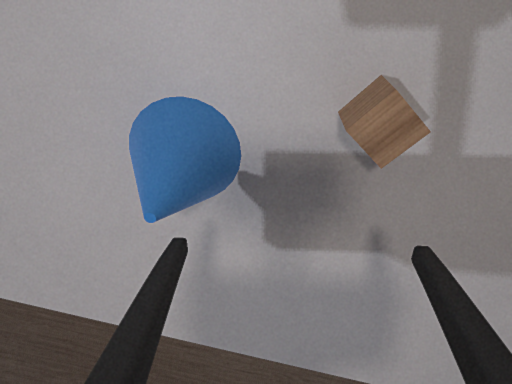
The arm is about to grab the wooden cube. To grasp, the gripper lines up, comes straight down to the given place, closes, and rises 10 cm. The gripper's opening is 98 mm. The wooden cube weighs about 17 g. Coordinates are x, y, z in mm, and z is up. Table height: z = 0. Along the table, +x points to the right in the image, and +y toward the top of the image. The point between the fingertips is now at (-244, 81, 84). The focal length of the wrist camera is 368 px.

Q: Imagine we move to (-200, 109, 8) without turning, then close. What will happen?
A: It slips out as the fingers close.
